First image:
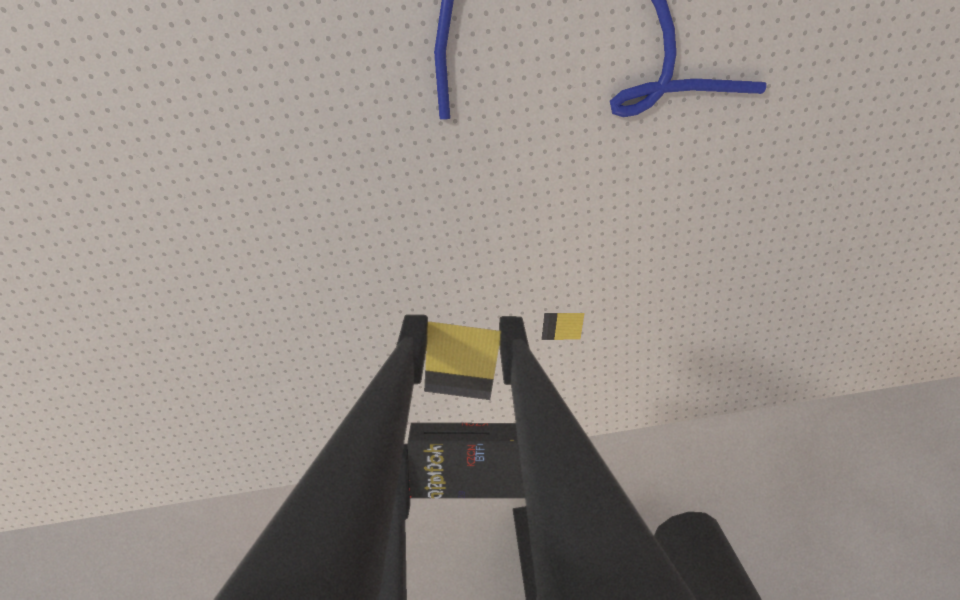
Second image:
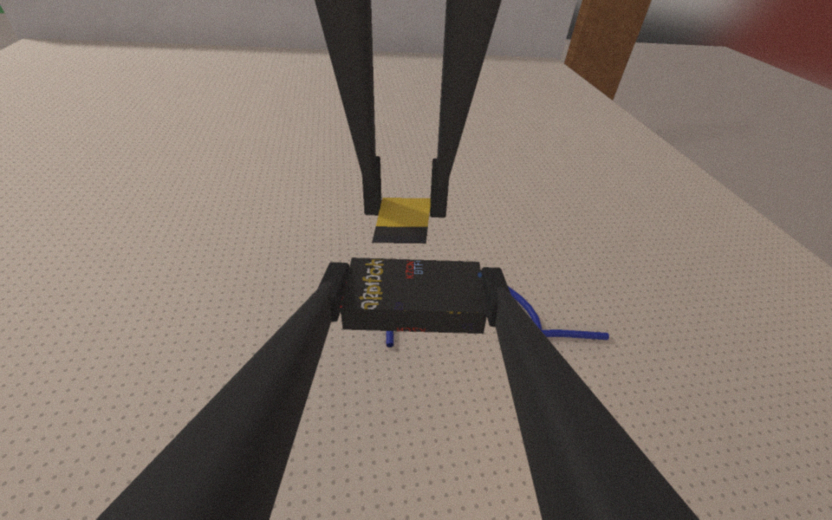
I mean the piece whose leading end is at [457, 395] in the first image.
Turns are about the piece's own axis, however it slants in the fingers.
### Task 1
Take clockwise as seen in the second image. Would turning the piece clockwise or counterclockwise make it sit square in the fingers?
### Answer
clockwise
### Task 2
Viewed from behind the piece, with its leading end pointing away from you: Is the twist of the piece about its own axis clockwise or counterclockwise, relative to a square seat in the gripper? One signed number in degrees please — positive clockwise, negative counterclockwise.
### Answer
6
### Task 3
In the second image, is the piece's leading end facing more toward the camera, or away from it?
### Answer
toward
